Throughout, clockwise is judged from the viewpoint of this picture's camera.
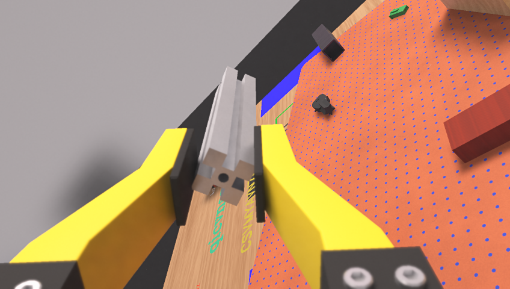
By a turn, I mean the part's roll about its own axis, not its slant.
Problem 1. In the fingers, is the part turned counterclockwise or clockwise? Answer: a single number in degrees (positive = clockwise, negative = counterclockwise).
27
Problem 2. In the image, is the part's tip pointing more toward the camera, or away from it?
away
